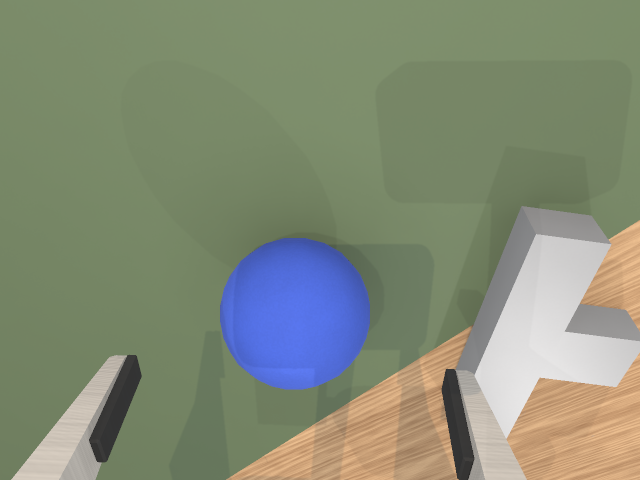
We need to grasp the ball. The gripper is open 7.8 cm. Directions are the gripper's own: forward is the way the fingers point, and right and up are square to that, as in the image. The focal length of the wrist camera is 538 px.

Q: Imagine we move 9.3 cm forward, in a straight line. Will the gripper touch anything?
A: Yes.

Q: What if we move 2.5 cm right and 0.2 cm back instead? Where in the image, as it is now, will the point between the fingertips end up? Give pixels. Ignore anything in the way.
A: (386, 380)

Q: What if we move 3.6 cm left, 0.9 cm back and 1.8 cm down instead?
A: (153, 438)
